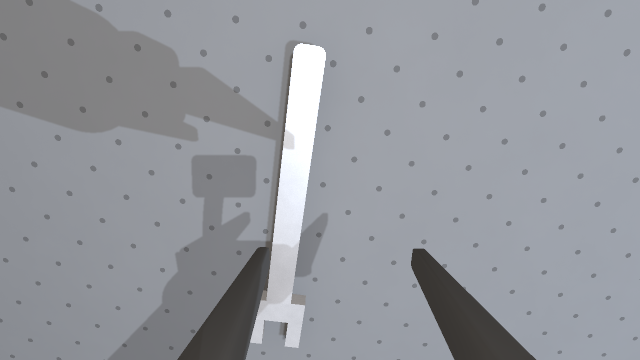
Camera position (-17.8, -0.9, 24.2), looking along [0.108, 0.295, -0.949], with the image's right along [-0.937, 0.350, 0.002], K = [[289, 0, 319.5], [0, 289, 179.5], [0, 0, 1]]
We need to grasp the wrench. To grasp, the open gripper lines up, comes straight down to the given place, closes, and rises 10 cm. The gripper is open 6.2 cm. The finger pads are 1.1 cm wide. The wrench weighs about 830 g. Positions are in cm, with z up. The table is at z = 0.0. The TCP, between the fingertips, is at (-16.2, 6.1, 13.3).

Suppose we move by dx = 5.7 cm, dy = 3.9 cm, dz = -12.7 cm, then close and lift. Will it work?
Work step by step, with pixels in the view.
Open fingertips: (252, 231) and (320, 231)
Their height above the table: 0.6 cm
Way in: clear.
The fingers overlap it by 0.8 cm from their tips.
Width at the pads: 2.4 cm
Once gripped, the pads press on it about 5° from head-on.
Weight: about 830 g
Center of mass: (287, 230), 0.1 cm horizontally from the middle of where it's gripped
The pads can hold that.
Answer: Yes

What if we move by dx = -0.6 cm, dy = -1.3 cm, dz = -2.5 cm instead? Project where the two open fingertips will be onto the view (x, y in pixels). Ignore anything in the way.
(279, 203) and (402, 204)

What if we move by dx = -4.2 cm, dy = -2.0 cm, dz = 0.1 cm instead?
(346, 183) and (502, 184)
